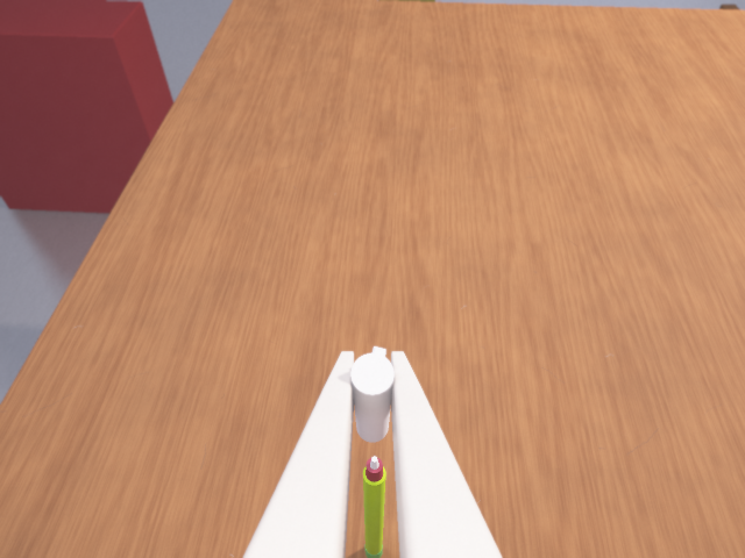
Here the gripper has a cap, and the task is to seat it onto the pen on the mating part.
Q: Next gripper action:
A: Tilt the cap's top 12 degrees farther from the camera, pivoting on its bottom. Move the cap 0.7 mm right and 1.3 mm closer to the camera. Then push it straight on.
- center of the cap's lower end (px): (372, 426)
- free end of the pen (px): (374, 459)
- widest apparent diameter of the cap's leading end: 32 px
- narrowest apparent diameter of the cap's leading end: 32 px
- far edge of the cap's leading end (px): (372, 410)
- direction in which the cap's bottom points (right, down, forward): [0.00, 0.49, 0.87]
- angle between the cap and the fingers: 49 degrees
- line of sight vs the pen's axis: 23 degrees
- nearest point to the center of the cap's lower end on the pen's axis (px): (374, 430)
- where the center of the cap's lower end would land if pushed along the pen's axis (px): (372, 455)
